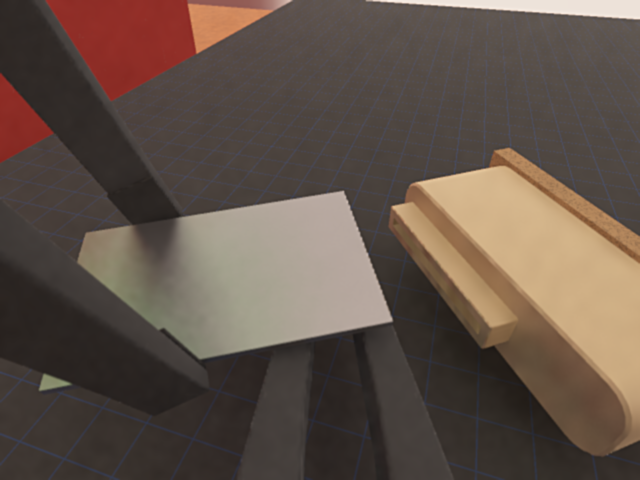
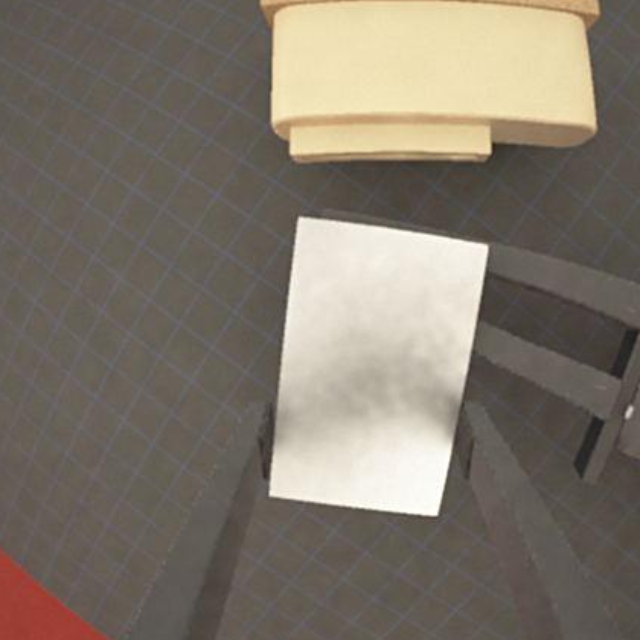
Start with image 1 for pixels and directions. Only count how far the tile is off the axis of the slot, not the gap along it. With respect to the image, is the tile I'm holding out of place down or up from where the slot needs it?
up

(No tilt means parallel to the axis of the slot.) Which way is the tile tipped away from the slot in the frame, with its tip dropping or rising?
dropping

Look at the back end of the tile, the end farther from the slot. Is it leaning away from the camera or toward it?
Away

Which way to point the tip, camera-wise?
Away from the camera.

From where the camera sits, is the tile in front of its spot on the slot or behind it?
in front

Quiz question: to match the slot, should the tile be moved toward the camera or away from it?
Away from it
